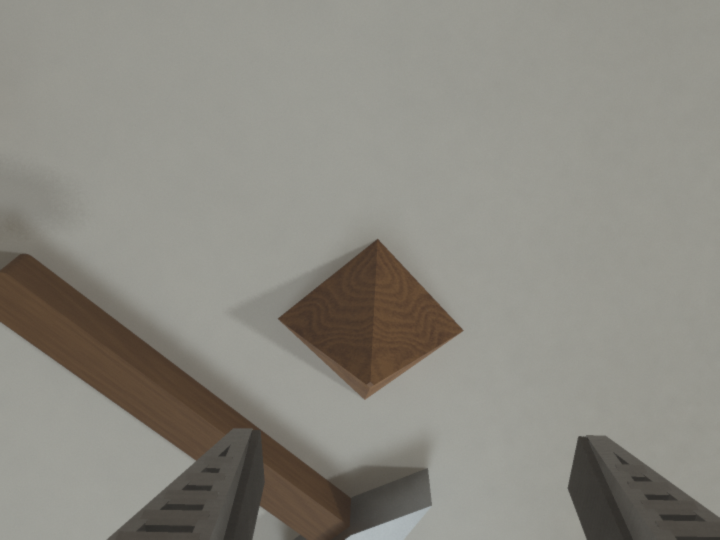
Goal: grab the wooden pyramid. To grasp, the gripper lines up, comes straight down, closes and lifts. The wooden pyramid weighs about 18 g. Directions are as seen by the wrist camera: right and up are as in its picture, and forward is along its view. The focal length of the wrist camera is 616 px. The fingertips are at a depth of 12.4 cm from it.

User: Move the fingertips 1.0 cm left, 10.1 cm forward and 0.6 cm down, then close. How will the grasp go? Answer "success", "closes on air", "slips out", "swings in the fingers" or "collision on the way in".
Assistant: slips out

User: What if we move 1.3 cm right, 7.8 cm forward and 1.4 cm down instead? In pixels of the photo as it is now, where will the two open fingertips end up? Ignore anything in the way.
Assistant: (341, 426) and (530, 430)

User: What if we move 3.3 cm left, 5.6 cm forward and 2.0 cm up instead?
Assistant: (180, 331) and (392, 334)

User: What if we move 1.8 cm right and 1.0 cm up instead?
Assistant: (353, 404) and (663, 410)

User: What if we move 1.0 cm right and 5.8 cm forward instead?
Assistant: (327, 396) and (537, 400)

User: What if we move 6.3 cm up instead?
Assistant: (263, 145) and (572, 149)

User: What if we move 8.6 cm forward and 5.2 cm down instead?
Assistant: (302, 532) and (485, 536)
